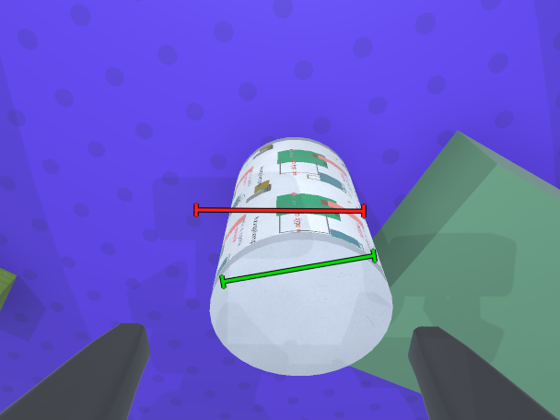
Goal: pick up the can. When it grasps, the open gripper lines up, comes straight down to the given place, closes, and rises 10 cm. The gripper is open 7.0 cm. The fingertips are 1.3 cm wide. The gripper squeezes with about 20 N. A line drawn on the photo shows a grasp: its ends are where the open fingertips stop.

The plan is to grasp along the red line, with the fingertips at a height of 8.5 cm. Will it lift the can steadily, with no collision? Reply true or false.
false
